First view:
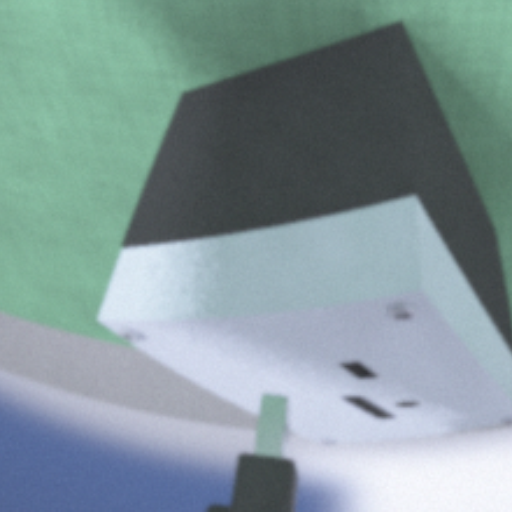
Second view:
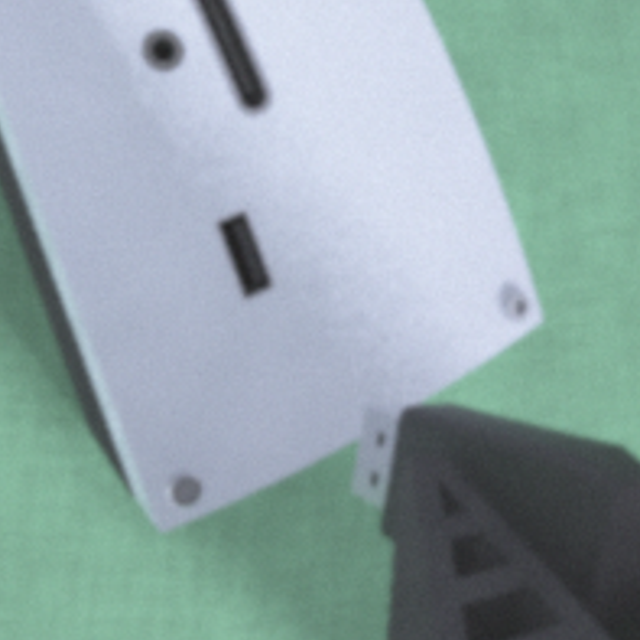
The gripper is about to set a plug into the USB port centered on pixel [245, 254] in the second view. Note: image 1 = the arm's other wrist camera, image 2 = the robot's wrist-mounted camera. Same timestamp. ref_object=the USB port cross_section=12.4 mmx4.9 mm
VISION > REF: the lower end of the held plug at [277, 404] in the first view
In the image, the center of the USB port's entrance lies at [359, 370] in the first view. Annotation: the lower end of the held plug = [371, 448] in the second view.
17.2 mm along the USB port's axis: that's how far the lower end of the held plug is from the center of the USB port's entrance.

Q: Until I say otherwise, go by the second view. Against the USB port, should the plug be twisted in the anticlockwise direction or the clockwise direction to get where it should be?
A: anticlockwise
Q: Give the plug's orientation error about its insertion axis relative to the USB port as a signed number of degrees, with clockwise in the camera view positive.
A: 26°
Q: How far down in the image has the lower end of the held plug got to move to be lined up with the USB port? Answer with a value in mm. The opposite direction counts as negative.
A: -24
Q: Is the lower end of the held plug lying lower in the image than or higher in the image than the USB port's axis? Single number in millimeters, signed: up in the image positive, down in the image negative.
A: -24
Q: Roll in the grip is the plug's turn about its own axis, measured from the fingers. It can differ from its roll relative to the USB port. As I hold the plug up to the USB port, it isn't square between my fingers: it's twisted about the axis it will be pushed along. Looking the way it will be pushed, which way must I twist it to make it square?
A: Counterclockwise
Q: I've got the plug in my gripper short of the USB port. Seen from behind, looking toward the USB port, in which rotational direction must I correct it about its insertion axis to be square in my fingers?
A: Counter-clockwise
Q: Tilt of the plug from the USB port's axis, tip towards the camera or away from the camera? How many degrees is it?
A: towards, 1 degree
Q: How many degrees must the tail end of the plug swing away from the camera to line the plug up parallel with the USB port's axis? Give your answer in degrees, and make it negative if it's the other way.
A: -1
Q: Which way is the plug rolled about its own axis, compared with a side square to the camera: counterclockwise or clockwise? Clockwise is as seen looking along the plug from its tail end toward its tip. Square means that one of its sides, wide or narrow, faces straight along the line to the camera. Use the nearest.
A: counterclockwise
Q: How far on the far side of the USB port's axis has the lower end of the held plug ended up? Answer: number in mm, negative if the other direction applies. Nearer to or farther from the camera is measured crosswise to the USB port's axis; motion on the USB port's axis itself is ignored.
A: +19
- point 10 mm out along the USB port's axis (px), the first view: [358, 409]
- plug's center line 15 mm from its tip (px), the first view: [268, 480]
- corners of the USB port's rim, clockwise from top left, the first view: [338, 363], [358, 361], [379, 376], [360, 379]
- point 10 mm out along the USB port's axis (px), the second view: [268, 251]
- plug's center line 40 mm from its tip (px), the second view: [571, 535]
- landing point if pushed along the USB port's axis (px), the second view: [320, 427]
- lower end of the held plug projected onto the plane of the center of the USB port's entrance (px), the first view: [286, 323]
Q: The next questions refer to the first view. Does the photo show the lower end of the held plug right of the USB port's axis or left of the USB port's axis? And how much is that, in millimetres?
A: left, 16 mm
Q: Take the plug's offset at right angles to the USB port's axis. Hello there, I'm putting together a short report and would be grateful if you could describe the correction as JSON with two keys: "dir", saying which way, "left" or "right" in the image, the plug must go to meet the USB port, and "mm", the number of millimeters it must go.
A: {"dir": "right", "mm": 16}
